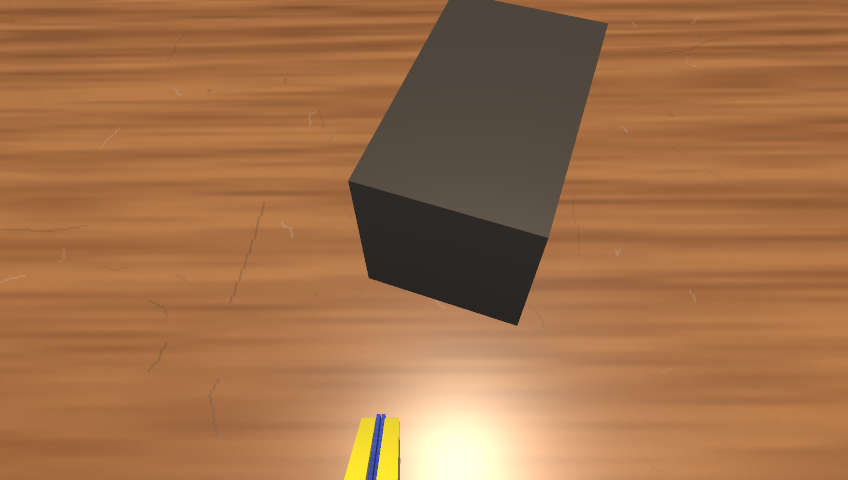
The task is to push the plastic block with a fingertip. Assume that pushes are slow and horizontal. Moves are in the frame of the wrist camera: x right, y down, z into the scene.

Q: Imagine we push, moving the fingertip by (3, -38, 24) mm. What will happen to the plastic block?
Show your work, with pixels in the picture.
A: The push goes from (382, 432) to (402, 246).
In the picture, it goes mostly up.
The center of mass is at (484, 155). Projected to the push's height, it's at (481, 175).
The push's line passes left of the center of mass.
Pushing up, left of the center of mass, turns it clockwise.
Answer: It slides, and turns clockwise by about 5° (seen from above).
